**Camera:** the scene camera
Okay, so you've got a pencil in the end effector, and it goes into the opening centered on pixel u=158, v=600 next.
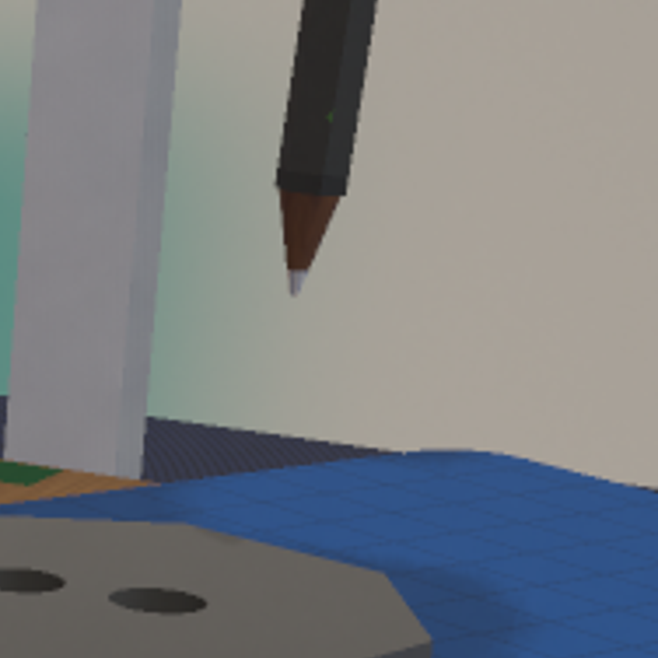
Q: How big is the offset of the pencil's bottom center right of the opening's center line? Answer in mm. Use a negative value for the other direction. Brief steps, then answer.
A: Bottom at [293, 296], opening at [158, 600]
Gap along the axis ≈ 29.2 mm
Pushed straight in, it lands at [264, 582]
Its miss has a component of 104.5 px right
Scale that way ≈ 10.12 px/mm
Offset = 104.5 / 10.12 = 10.3 mm
Answer: +10.3
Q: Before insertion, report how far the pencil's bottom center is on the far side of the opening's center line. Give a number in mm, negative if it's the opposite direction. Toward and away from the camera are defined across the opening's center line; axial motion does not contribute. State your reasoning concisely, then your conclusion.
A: Bottom at [293, 296], opening at [158, 600]
Gap along the axis ≈ 29.2 mm
Pushed straight in, it lands at [264, 582]
Its miss has a component of 26.9 px farther from the camera
Scale that way ≈ 2.49 px/mm
Offset = 26.9 / 2.49 = 10.8 mm
Answer: +10.8
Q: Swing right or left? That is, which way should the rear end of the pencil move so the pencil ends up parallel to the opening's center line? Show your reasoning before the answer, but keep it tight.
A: Bottom at [293, 296]
20 mm back along its center line: [326, 89]
If it were straight, that would be at [314, 89]
The difference has a component of 11.9 px right
At about 10.54 px/mm, that's 11.9 / 10.54 = 1.1 mm
Its rear end leans asin(1.1 / 20) = 3° that way, so its bottom points left
Answer: left
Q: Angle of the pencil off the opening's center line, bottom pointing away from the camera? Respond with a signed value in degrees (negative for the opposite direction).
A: -2
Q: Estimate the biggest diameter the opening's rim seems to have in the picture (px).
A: 99 px
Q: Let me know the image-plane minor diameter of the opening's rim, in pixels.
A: 25 px
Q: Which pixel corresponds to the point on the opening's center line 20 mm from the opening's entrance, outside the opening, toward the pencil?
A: [175, 400]
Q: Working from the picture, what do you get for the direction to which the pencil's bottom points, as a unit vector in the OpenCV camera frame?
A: [-0.10, 0.95, 0.30]
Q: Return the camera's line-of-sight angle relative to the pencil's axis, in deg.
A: 83°
